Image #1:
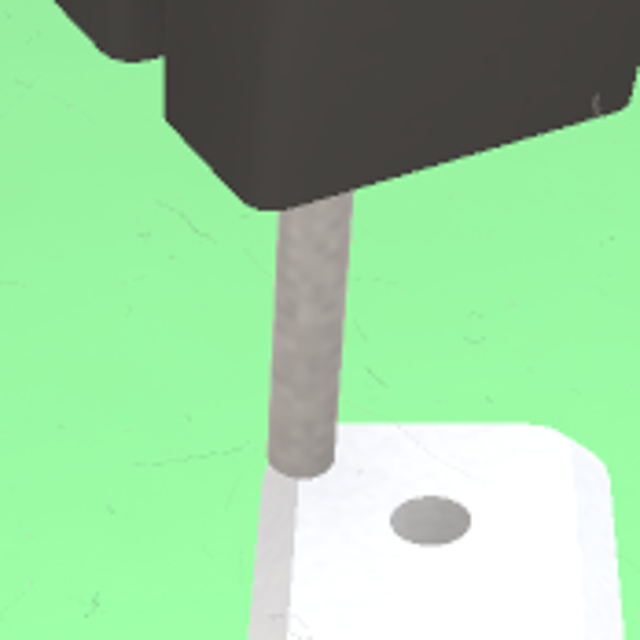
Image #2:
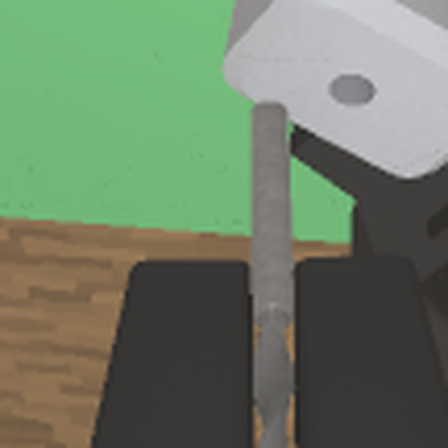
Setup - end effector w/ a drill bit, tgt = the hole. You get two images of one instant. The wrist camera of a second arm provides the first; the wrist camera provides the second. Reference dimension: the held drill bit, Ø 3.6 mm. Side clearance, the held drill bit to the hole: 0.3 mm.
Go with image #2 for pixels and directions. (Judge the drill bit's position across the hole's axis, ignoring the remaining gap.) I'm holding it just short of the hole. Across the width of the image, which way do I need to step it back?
To the right.
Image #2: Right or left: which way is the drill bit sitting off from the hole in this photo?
left
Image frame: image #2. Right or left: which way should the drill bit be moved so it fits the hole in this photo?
right
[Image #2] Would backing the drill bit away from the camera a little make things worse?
Yes
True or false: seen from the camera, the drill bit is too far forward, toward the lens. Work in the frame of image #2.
False
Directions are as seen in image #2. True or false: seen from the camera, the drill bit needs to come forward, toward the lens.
True
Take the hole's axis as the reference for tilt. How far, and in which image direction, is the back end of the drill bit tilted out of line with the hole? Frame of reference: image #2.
7° to the right
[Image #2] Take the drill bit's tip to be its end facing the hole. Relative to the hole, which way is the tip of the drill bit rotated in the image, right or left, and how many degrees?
Left, 7 degrees
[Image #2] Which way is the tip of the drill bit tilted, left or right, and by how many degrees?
Left, 7 degrees
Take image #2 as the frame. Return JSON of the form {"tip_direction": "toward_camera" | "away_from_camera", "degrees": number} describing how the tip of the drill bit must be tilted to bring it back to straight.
{"tip_direction": "toward_camera", "degrees": 2}
